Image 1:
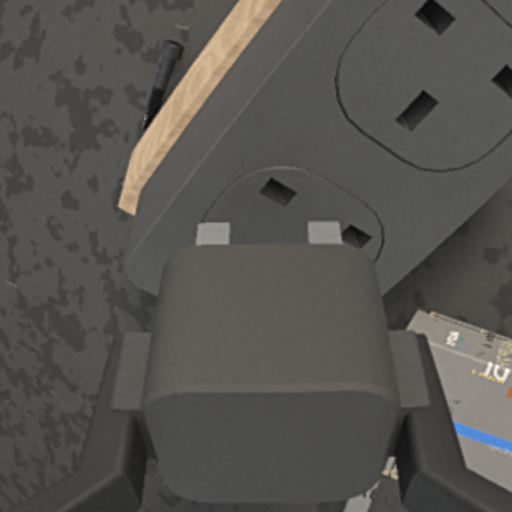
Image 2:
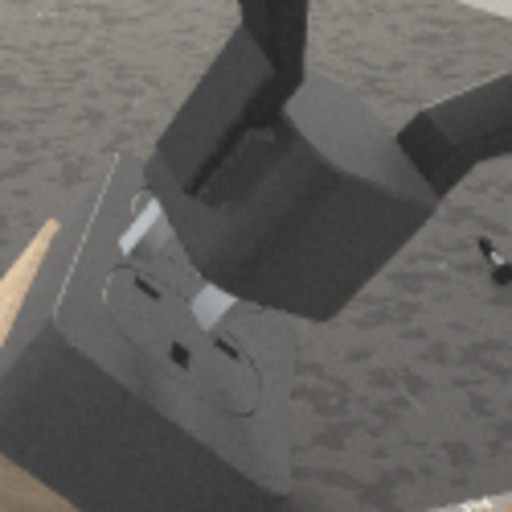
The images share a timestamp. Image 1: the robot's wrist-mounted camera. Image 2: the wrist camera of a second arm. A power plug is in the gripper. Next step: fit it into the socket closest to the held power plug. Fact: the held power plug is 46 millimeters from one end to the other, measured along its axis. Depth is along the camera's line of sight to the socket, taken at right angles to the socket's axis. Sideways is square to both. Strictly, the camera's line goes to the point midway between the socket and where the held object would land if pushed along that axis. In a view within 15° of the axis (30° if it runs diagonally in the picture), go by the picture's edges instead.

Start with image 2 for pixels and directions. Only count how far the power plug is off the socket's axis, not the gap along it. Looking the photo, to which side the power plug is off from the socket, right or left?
Left
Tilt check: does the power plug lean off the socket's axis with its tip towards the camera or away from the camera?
away
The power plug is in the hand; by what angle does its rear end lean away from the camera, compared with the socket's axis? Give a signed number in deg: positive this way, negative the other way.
-2
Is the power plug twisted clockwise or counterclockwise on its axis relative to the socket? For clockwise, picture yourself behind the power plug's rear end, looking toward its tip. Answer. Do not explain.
counterclockwise
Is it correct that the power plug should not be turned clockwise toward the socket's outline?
No
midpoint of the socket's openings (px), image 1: (291, 242)
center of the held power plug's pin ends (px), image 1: (269, 262)
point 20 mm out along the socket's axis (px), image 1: (298, 306)
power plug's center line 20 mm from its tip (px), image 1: (269, 334)
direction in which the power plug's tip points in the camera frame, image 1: [-0.01, -0.63, 0.77]
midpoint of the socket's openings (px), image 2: (183, 338)
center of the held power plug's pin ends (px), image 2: (188, 296)
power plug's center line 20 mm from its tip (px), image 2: (250, 225)
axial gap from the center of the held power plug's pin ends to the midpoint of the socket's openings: 9 mm
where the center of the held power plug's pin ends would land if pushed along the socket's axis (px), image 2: (161, 326)
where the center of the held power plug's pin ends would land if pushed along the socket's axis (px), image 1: (267, 236)
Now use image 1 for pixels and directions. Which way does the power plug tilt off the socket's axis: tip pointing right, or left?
right
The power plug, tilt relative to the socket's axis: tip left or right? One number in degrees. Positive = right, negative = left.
2
